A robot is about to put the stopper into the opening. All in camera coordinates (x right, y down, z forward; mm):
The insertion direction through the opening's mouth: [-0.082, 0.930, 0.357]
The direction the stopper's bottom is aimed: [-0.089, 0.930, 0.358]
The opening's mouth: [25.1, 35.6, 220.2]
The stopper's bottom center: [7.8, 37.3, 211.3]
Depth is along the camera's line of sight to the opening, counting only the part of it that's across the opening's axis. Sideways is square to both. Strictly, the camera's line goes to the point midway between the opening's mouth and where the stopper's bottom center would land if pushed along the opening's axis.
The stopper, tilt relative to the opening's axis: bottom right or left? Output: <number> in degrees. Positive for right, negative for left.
0

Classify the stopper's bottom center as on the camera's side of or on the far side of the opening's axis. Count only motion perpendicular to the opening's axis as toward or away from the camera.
Camera's side

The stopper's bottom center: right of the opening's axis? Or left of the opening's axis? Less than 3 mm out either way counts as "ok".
Left
